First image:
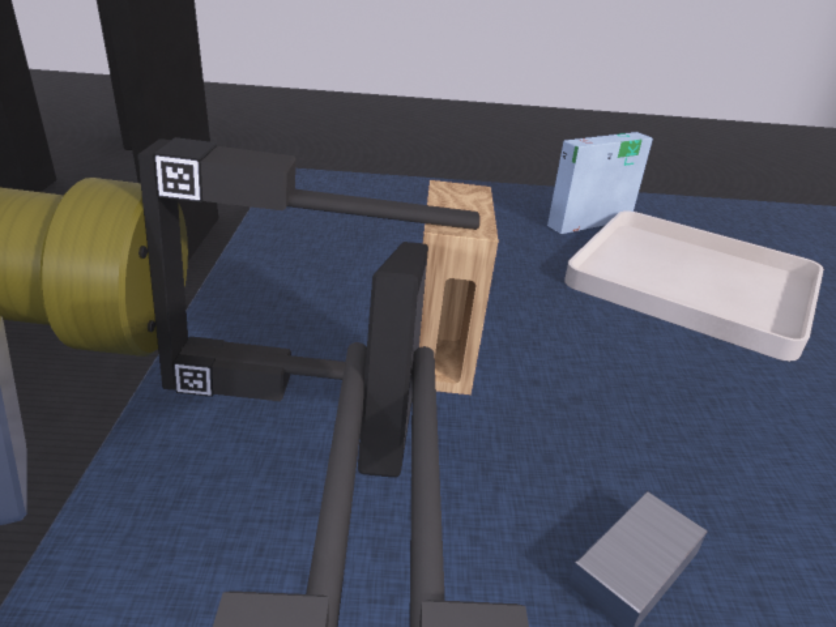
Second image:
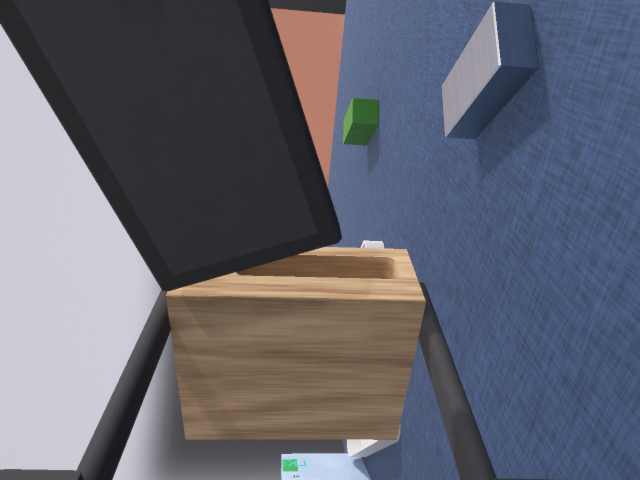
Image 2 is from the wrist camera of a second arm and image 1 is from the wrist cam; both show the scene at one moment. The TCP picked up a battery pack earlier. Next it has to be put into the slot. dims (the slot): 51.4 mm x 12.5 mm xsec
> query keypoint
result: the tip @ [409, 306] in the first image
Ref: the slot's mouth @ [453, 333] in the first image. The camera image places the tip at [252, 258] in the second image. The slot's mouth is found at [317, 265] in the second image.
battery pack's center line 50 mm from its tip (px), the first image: [400, 334]
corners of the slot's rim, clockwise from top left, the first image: [445, 277], [476, 281], [459, 384], [431, 380]
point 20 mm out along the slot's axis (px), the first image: [452, 360]
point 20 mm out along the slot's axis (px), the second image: [321, 210]
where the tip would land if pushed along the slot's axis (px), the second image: [253, 302]
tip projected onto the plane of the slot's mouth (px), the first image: [411, 288]
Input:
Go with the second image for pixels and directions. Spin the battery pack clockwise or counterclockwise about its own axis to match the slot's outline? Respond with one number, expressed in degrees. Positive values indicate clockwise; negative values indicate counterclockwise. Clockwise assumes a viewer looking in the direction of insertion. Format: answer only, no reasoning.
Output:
+1
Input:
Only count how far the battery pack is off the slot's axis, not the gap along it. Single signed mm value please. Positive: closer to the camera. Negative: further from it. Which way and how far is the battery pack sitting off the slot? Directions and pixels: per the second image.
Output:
19.2
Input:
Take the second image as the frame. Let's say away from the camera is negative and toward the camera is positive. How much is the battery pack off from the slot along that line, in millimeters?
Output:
+19.2 mm
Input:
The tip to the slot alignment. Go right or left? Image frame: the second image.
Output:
right
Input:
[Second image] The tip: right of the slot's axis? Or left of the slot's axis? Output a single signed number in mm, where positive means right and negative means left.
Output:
-19.1
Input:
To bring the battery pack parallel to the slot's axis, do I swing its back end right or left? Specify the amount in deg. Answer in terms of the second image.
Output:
right, 20 degrees
